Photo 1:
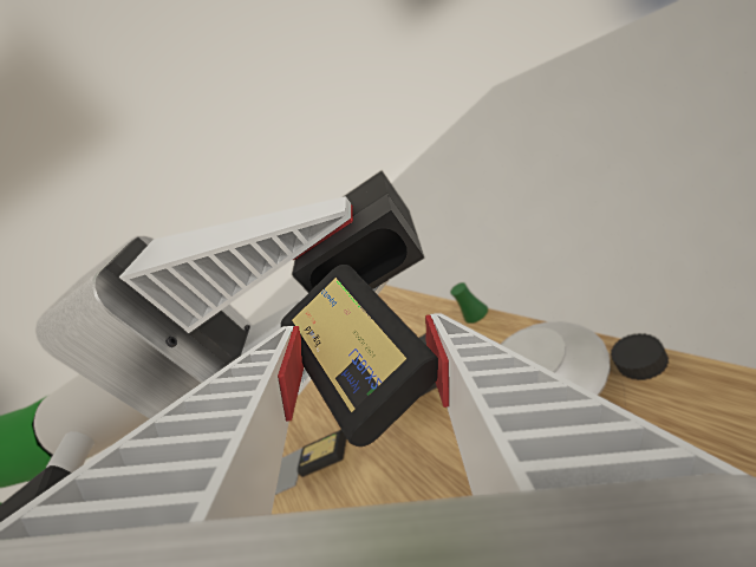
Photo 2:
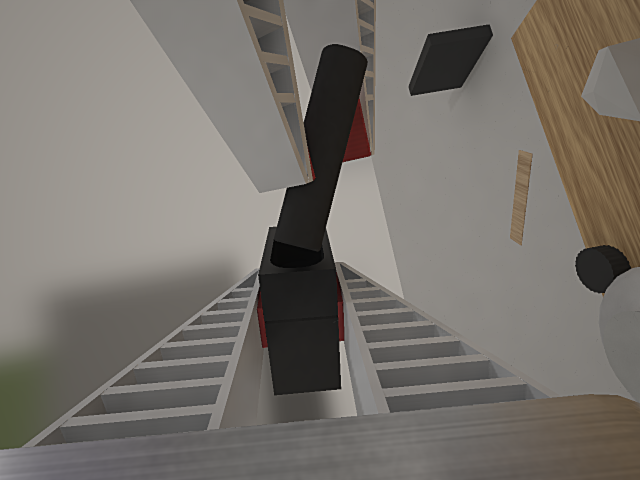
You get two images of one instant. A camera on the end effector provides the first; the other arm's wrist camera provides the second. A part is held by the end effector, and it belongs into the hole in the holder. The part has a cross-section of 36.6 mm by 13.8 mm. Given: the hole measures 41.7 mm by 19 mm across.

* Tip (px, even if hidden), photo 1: (318, 300)
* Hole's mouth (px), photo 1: (358, 266)
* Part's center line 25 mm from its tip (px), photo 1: (348, 338)
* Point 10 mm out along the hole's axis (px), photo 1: (358, 279)
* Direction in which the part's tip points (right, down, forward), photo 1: [-0.52, -0.52, 0.68]
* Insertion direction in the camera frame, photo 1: [-0.06, -0.54, 0.84]
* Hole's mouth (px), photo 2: (297, 244)
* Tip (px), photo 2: (295, 245)
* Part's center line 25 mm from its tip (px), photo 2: (314, 170)
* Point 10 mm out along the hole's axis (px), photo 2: (295, 219)
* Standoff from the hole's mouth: 7 mm
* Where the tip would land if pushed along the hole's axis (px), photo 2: (296, 265)
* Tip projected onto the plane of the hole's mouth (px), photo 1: (319, 290)

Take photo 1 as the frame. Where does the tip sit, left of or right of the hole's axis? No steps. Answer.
Left

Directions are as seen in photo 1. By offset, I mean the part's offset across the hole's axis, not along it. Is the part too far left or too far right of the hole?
left

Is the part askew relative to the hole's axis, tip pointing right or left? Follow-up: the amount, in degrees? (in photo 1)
28° left

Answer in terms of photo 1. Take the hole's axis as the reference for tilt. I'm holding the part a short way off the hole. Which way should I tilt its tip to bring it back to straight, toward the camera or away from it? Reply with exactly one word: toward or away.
away

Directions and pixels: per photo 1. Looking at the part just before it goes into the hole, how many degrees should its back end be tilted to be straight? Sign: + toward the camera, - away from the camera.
+2°

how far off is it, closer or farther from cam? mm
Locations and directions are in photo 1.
farther, 12 mm

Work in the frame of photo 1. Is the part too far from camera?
Yes

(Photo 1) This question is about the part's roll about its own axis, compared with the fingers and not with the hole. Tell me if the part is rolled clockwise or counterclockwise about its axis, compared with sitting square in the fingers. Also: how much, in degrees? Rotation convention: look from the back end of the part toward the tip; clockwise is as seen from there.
30° counterclockwise

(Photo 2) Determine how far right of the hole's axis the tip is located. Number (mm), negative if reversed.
-1

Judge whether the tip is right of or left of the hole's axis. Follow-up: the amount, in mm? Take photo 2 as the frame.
1 mm left
